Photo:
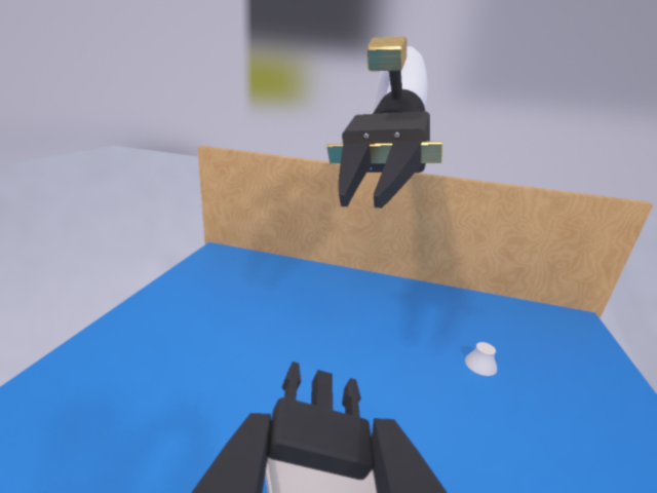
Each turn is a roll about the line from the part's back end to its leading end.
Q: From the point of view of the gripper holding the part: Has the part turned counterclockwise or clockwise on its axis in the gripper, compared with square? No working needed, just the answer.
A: clockwise

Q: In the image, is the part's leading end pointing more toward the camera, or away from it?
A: away

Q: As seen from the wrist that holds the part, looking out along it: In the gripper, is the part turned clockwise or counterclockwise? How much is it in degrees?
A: 17.4° clockwise

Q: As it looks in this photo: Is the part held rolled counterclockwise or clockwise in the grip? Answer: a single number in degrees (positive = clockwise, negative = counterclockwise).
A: 17.4
